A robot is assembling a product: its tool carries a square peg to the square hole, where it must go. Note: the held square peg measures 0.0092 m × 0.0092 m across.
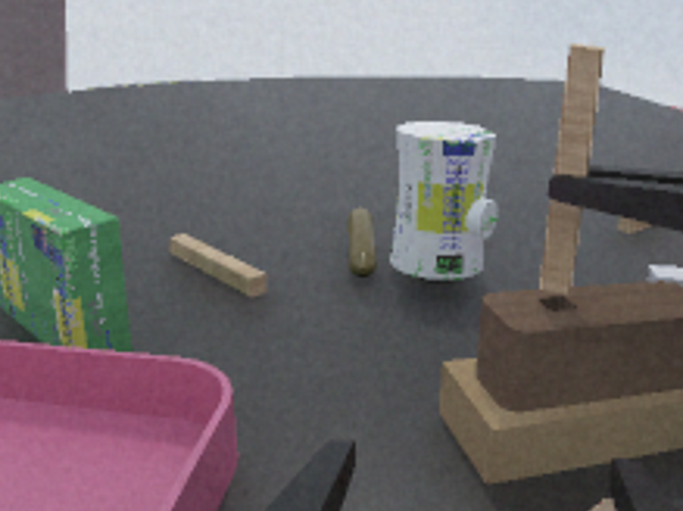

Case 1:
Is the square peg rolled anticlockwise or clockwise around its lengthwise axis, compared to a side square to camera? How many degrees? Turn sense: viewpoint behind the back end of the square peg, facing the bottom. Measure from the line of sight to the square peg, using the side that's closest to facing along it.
Unclear from this view: probably between 29° clockwise and 18° anticlockwise. A closer look or another angle would help.
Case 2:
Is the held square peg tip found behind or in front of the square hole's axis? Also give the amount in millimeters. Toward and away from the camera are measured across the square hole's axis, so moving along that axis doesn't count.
Unclear from this view: somewhere between 8 mm in front and 3 mm behind. A closer look or another angle would help.
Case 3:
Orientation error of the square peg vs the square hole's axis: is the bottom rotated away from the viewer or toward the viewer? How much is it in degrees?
Away, 1°
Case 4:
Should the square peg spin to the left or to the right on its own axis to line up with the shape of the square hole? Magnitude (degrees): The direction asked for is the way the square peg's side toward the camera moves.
Unclear from this view: probably between 14° right and 61° right. A closer look or another angle would help.
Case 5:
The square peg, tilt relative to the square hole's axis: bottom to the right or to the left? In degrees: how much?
0°
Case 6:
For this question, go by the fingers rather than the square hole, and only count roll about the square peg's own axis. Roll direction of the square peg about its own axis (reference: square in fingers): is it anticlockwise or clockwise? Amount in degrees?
Can't tell exactly from this view: somewhere between 32° clockwise and 15° anticlockwise. I'd look again from closer, or from another side.
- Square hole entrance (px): [557, 303]
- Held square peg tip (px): [555, 286]
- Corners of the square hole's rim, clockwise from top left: [536, 298], [564, 296], [579, 308], [550, 311]
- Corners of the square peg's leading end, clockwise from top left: [542, 278], [572, 283], [569, 294], [538, 289]
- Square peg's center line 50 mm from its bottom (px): [578, 120]
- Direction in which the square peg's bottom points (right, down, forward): [-0.09, 0.88, 0.47]
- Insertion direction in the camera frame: [-0.09, 0.88, 0.46]
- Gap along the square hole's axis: 5 mm
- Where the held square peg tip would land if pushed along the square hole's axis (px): [553, 302]
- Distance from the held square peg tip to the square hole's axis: 1 mm
